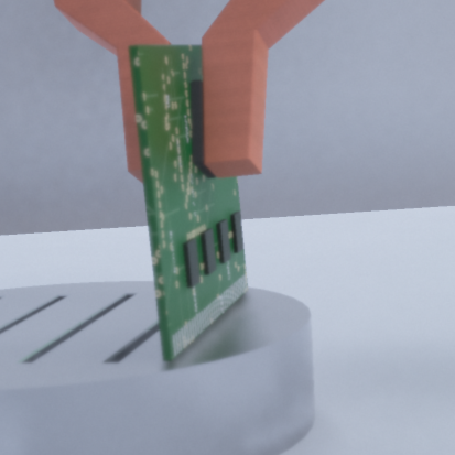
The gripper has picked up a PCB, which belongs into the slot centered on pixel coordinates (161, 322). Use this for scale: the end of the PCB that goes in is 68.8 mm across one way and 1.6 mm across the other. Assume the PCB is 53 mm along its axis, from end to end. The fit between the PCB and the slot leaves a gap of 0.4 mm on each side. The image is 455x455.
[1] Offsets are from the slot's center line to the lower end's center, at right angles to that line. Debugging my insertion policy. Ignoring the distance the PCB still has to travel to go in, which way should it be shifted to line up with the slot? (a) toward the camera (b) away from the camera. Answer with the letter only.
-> b
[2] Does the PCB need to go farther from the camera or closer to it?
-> Farther from the camera, by 3.4 mm.
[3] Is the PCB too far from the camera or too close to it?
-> Too close to the camera, by 3.4 mm.
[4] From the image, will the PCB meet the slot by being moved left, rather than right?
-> Yes
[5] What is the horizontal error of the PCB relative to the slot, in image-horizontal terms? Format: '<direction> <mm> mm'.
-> right 9.8 mm
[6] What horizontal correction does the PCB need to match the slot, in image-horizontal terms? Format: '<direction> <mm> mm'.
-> left 9.8 mm
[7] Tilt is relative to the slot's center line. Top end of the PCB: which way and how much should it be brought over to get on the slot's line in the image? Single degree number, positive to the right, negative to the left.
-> 3°
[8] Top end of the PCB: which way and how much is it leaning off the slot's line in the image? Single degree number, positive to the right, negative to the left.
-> -3°
